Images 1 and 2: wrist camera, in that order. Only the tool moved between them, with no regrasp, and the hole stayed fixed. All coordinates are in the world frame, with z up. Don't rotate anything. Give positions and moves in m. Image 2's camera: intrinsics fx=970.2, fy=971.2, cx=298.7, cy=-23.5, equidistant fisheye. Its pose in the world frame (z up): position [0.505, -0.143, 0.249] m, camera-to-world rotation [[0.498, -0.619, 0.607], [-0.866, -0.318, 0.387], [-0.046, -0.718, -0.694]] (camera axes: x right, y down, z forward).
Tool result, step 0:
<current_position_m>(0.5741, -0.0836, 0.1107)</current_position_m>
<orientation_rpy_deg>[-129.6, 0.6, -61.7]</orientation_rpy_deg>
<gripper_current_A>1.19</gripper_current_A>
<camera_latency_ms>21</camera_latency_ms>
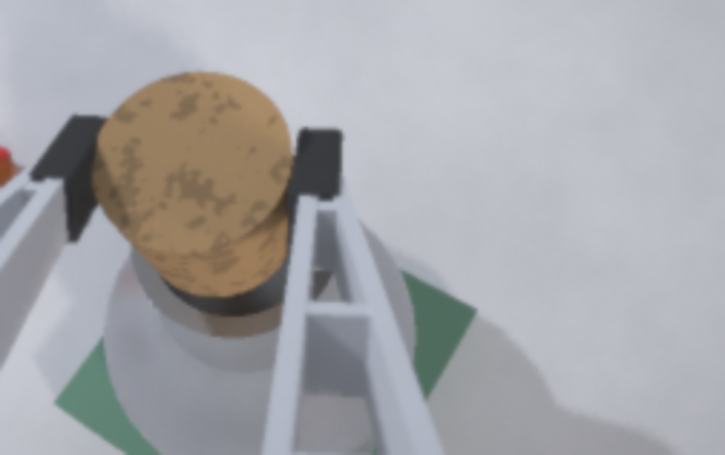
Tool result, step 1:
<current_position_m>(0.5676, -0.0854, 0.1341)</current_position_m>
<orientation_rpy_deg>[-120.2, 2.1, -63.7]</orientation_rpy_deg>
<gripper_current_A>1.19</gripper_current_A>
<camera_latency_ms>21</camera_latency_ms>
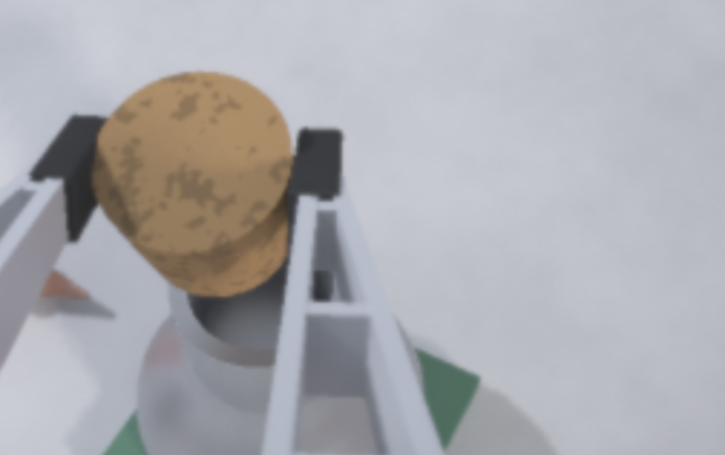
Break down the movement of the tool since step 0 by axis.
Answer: (-0.0065, -0.0018, 0.0234)
